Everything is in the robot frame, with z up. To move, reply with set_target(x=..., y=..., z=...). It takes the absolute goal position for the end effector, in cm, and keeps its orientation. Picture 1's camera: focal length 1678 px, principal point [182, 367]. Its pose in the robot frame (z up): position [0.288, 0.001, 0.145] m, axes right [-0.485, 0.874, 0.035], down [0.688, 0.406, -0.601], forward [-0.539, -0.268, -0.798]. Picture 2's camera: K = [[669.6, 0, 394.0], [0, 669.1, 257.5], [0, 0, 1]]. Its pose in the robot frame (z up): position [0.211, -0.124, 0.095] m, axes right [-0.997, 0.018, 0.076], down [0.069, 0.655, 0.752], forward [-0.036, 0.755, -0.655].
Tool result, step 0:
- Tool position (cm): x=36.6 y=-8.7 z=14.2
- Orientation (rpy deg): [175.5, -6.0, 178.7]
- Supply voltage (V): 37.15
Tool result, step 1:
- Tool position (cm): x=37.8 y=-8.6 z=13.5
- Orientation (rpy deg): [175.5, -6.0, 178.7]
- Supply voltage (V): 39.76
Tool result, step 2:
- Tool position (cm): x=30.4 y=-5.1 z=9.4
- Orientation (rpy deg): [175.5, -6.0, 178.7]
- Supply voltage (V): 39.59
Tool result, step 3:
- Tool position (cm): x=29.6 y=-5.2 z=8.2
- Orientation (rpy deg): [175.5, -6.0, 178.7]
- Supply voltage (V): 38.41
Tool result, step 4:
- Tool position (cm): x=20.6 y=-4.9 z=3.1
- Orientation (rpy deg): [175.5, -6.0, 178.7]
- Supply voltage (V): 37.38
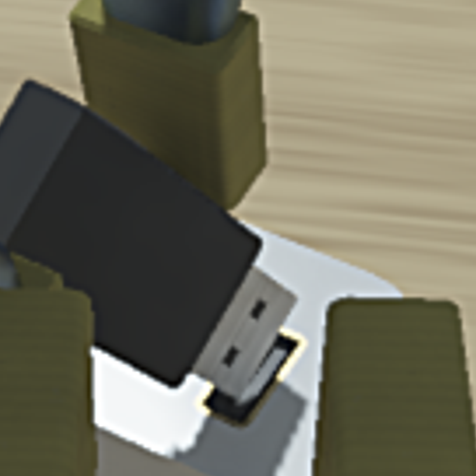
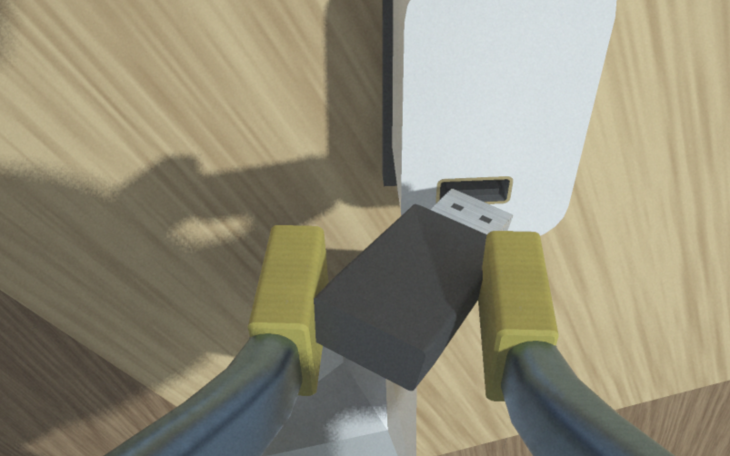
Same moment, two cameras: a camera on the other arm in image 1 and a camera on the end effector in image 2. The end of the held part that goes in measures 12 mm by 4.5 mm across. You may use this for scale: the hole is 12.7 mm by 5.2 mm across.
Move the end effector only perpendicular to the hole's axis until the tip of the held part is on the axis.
set_target(x=20.6, y=-4.9, z=3.1)
